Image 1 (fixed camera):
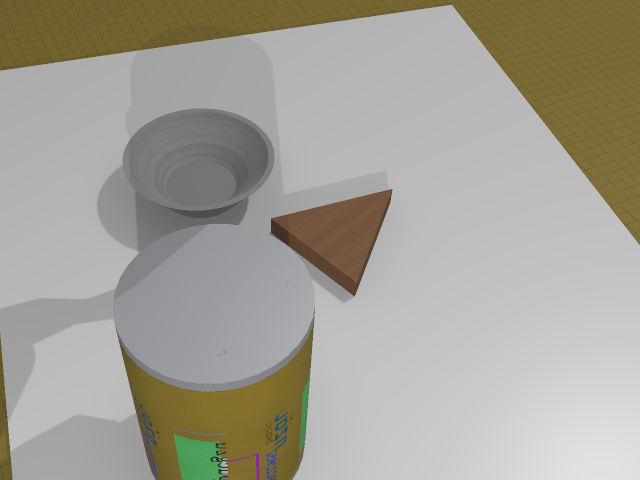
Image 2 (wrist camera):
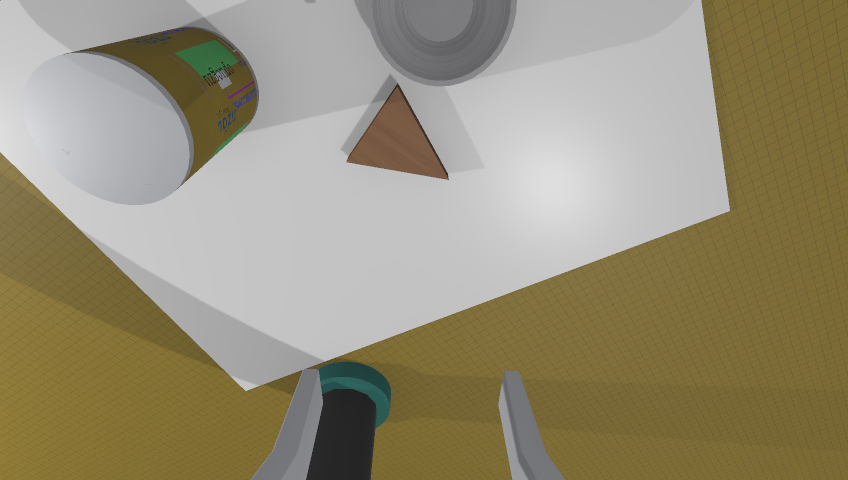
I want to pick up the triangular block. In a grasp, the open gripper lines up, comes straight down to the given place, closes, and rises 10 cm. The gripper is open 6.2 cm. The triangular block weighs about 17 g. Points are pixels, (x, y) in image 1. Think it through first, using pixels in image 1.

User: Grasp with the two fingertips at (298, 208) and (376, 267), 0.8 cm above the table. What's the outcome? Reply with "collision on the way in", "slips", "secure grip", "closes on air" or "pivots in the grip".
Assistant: Way in: clear.
The fingers overlap it by 0.4 cm from their tips.
Width at the pads: 5.4 cm
Once gripped, the pads press on it about 25° from head-on.
Weight: about 17 g
Center of mass: (339, 235), 0.4 cm horizontally from the middle of where it's gripped
The pads can hold that.
Answer: secure grip
